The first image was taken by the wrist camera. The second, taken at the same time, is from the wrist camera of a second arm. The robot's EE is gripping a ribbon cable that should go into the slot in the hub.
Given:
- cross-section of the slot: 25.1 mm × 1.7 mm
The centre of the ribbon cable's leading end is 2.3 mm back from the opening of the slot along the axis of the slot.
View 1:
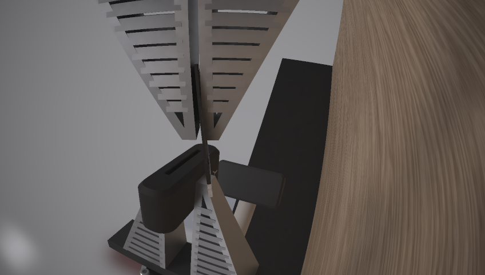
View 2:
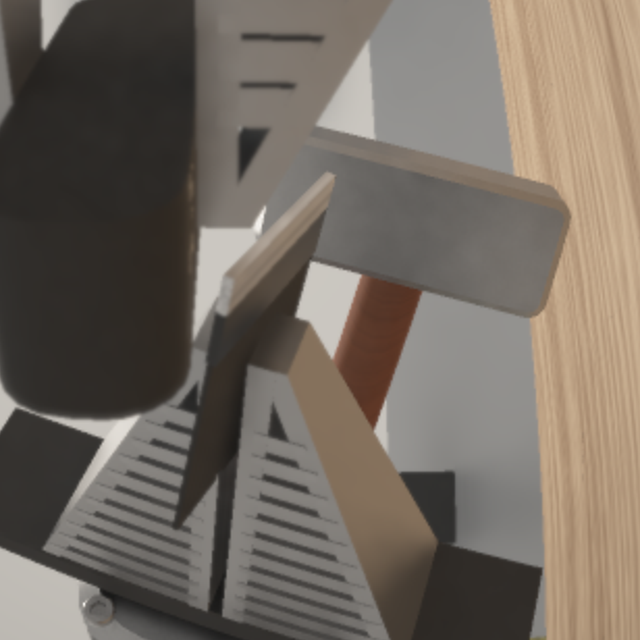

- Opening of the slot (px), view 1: (184, 160)
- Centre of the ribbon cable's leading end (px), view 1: (209, 177)
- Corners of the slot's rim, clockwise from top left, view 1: (164, 173), (197, 149), (201, 149), (168, 174)
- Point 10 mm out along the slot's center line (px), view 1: (185, 135)
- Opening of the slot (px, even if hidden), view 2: (111, 258)
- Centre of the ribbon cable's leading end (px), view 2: (286, 219)
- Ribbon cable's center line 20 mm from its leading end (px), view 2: (247, 373)
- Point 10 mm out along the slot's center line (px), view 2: (118, 351)
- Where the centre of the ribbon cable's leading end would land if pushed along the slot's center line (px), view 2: (287, 198)
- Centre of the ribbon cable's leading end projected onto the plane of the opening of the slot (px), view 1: (209, 183)

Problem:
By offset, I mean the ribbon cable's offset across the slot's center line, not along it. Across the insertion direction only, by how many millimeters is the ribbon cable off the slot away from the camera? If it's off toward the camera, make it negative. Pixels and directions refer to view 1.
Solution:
-16.7 mm

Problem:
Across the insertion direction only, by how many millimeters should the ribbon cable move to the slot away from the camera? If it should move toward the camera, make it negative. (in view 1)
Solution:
+16.7 mm

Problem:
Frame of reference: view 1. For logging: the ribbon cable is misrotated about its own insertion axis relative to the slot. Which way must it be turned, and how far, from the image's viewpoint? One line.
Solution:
clockwise 27 degrees

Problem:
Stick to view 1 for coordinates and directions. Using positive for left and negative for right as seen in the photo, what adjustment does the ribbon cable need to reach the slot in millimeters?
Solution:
+8.6 mm

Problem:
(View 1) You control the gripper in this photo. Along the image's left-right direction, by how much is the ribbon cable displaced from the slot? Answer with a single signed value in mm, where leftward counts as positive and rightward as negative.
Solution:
-8.6 mm

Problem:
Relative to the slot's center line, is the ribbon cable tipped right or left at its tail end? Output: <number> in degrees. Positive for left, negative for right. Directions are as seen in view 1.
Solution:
+9

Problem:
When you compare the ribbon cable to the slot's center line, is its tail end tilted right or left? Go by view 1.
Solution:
Left

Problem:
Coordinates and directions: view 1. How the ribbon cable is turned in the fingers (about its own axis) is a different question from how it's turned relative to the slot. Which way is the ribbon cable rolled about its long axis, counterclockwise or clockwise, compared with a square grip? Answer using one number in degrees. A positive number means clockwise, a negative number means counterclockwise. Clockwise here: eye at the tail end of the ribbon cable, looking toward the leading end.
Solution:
-7

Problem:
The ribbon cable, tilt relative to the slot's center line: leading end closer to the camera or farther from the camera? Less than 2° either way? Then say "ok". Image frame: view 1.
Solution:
Closer

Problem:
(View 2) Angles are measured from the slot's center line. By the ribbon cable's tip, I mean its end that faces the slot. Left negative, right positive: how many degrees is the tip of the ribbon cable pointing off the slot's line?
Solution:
9°

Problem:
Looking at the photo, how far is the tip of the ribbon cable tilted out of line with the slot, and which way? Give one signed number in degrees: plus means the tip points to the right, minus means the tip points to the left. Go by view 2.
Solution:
9°
